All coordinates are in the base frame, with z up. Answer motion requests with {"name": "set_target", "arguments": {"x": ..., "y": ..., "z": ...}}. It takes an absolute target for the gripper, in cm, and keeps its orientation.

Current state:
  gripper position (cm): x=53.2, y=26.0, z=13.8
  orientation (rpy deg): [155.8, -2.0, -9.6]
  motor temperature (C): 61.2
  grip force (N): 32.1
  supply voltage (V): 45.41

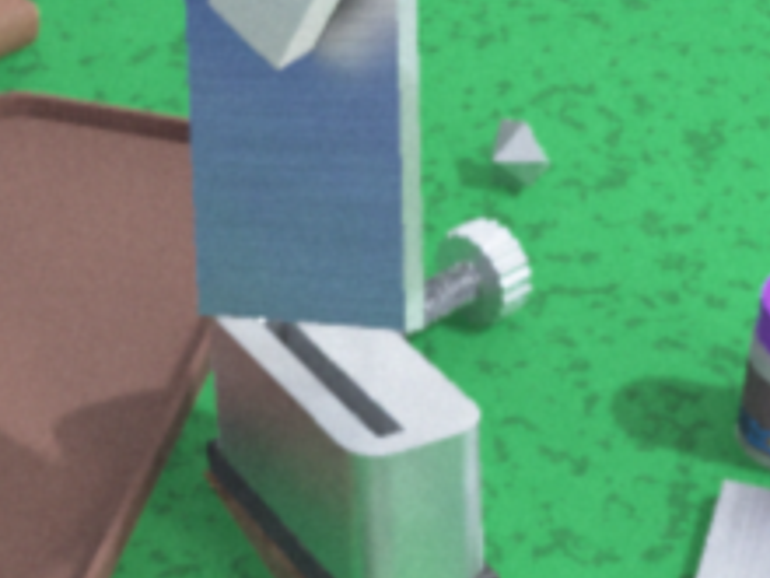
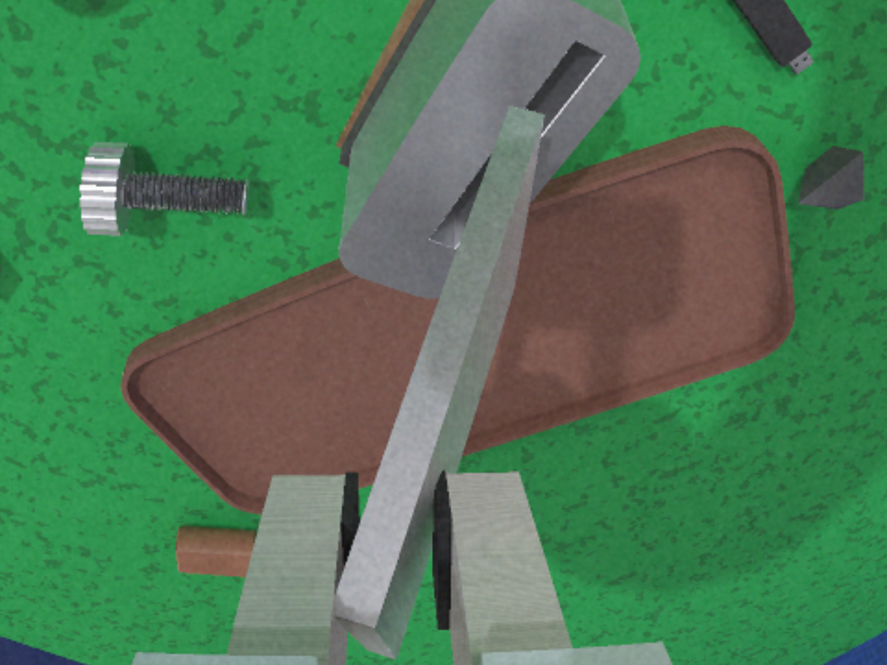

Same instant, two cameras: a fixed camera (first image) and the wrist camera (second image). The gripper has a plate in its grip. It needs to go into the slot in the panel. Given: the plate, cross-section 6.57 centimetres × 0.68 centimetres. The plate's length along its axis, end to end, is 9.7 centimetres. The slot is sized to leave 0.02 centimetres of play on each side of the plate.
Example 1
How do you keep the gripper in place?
{"name": "set_target", "arguments": {"x": 53.2, "y": 26.0, "z": 13.8}}
